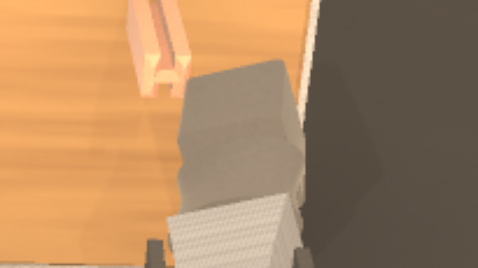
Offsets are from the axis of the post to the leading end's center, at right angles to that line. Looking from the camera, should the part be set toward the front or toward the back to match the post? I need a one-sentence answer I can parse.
It should be set toward the front.
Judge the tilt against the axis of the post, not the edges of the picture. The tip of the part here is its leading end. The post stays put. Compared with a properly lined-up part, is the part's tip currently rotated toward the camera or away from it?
The tip is rotated 4.5° away from the camera.
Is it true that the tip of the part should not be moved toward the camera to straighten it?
No
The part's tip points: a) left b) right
b
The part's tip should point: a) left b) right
a
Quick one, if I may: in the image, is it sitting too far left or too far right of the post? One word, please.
right
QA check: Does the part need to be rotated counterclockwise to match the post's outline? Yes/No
No
